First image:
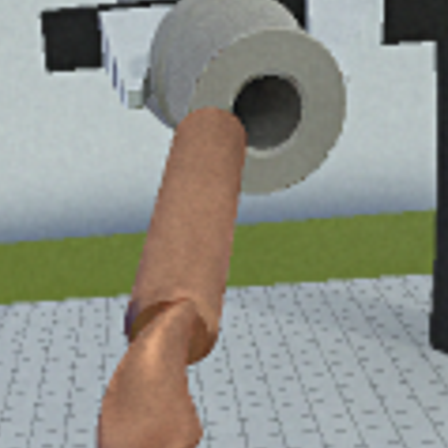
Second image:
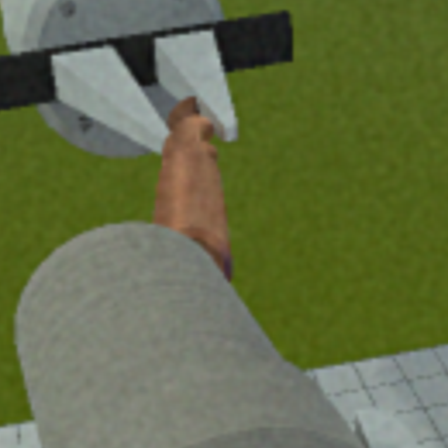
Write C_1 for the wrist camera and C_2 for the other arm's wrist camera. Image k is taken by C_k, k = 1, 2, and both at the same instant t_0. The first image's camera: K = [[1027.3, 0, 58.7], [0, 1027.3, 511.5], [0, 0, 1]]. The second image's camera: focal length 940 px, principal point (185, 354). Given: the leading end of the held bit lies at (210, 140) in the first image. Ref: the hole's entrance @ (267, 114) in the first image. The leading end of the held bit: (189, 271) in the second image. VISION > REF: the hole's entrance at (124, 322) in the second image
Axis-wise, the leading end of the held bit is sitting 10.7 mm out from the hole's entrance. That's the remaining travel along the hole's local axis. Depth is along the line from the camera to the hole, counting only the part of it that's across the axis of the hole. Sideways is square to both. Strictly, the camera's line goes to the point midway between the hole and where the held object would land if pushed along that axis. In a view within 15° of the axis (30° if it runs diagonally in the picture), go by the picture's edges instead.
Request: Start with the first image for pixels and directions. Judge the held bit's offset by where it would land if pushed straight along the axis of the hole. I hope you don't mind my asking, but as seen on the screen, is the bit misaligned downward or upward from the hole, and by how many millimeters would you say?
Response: Downward, 1.6 mm
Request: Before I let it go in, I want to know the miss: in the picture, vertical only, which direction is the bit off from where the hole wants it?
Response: Down
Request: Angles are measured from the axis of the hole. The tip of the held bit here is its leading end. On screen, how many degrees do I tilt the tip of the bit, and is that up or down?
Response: 11°, down
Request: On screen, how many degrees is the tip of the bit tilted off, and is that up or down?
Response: 11°, up
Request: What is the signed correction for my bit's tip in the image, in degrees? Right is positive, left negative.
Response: -14°
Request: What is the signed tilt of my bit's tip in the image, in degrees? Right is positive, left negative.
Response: 14°
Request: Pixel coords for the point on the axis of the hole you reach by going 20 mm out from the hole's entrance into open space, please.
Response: (294, 144)
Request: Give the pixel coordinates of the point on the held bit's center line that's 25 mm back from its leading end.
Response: (195, 213)
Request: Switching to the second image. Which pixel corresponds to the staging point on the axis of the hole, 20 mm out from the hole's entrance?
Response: (95, 258)
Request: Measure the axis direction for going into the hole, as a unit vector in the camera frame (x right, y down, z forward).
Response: [0.27, 0.50, -0.83]
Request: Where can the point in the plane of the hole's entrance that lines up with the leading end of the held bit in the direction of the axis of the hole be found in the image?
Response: (211, 305)
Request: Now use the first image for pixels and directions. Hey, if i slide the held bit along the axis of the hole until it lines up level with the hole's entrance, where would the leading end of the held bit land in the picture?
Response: (200, 125)
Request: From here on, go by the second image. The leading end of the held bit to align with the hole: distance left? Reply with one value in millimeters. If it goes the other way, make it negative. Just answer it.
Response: 11.1
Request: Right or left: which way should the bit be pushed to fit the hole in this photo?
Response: It should be pushed to the left.
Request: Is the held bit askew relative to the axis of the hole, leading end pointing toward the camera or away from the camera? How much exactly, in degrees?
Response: Toward, 14°
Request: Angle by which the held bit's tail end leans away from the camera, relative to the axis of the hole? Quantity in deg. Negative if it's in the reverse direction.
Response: 14
